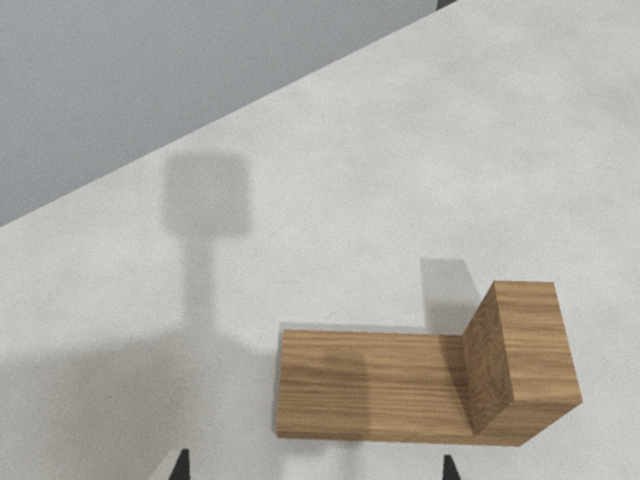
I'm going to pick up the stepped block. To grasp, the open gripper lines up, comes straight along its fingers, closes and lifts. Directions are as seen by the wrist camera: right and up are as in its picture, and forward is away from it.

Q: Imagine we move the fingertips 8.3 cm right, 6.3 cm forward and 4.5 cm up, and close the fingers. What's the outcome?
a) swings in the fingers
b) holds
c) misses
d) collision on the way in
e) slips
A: b

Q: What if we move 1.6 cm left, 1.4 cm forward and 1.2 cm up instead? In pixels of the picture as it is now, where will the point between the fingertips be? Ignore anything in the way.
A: (261, 408)

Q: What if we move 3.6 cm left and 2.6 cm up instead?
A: (183, 373)

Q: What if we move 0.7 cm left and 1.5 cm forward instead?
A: (292, 447)

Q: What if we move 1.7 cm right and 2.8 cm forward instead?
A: (370, 431)

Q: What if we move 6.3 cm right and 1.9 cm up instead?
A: (548, 397)

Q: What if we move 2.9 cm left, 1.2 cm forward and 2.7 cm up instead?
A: (218, 359)
